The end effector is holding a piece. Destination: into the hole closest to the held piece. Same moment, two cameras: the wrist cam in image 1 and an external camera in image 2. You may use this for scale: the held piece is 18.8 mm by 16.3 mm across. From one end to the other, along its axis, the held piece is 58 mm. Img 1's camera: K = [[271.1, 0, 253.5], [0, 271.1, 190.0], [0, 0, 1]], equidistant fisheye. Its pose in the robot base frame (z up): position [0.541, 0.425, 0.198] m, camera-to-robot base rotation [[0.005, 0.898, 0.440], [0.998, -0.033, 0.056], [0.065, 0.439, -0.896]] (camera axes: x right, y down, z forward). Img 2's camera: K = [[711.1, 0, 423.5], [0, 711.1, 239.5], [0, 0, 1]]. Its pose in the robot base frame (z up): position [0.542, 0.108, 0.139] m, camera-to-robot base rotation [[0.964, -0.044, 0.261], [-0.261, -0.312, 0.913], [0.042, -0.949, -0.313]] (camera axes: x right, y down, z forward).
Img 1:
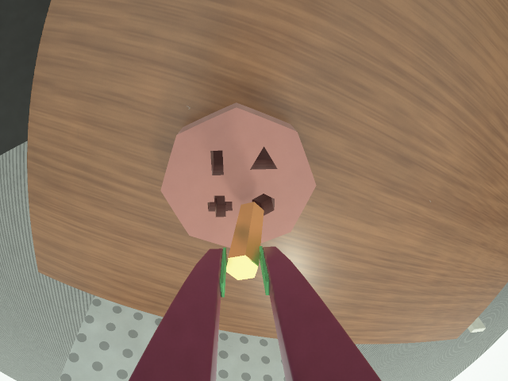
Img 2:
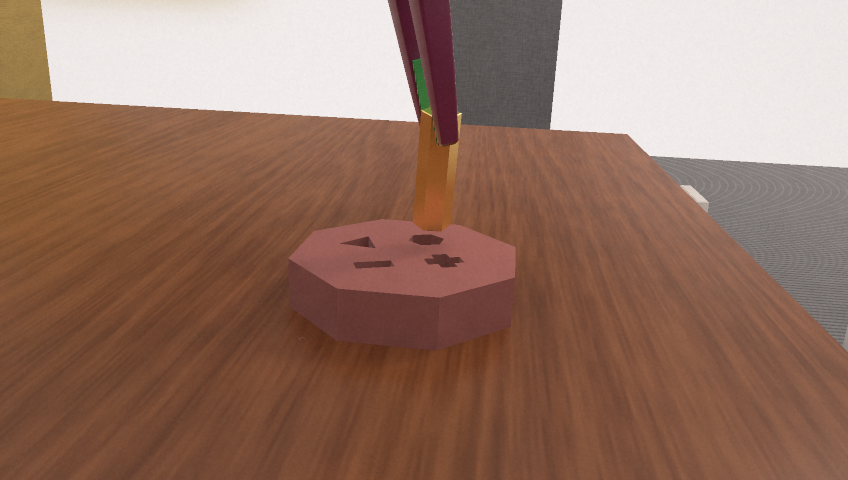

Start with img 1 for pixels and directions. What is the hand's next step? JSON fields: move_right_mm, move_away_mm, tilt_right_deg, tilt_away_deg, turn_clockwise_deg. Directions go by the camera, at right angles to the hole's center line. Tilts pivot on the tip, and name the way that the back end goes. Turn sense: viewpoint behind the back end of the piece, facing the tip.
{"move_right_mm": 9.6, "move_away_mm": 1.7, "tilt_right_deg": 8, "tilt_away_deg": 1, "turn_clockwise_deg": -14}
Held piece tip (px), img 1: x=251, y=212
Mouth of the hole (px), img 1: x=263, y=205
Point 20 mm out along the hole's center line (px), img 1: x=266, y=219
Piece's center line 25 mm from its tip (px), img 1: x=247, y=233
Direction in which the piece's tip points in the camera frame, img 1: [0.08, -0.44, 0.90]
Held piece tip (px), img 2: x=431, y=224
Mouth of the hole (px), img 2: x=426, y=239
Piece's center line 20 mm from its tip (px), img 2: x=434, y=187
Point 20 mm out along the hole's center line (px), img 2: x=427, y=202
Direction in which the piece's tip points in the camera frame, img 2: [-0.08, 0.89, 0.44]
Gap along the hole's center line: 11 mm
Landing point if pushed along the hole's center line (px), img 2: x=430, y=245
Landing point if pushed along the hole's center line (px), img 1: x=250, y=205
